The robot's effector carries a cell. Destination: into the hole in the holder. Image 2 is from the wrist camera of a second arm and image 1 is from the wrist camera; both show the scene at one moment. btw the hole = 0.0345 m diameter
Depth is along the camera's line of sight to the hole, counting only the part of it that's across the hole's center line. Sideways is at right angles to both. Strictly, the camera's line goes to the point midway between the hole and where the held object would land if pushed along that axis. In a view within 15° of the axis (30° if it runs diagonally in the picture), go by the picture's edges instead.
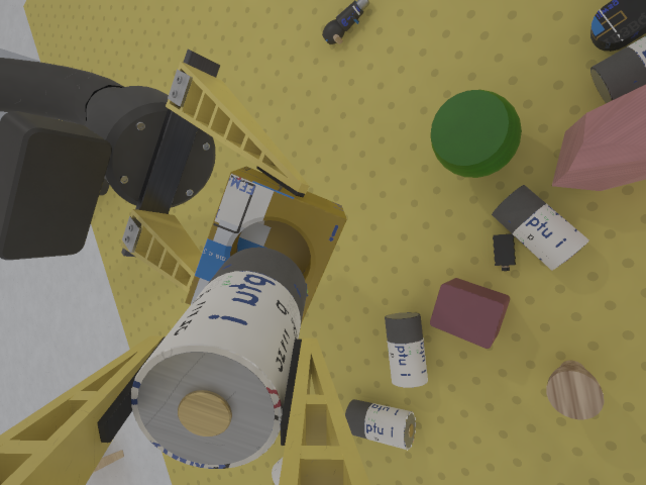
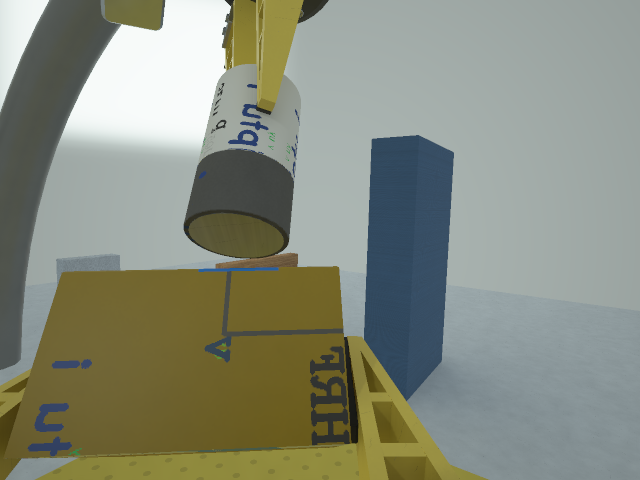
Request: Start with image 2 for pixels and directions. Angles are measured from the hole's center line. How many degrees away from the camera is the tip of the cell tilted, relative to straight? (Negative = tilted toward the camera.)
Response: 3°
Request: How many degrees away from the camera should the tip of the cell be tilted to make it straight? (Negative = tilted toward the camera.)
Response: -3°
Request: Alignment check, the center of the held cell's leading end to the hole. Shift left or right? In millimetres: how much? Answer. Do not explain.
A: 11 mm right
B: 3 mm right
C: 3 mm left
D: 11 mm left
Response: C
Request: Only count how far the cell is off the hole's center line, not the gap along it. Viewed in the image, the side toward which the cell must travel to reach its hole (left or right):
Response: Left
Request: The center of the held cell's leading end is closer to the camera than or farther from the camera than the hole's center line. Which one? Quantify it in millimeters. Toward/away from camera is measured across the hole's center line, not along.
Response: 0 mm
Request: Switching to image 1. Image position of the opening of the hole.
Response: (270, 261)
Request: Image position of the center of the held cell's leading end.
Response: (261, 289)
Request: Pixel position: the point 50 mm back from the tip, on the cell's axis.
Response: (221, 378)
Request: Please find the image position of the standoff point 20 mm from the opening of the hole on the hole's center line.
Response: (263, 277)
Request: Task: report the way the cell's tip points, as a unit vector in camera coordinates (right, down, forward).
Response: [0.05, -0.31, 0.95]
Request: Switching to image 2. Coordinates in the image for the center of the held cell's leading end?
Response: (237, 237)
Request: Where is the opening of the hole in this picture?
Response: (220, 308)
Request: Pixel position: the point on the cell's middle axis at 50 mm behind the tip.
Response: (255, 120)
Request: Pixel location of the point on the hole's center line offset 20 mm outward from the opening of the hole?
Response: (225, 246)
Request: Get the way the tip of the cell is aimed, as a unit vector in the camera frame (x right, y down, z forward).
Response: [-0.04, 0.89, -0.46]
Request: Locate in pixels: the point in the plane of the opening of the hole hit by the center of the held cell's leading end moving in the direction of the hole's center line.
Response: (231, 309)
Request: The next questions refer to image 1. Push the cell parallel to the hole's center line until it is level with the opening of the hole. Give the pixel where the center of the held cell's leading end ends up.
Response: (269, 268)
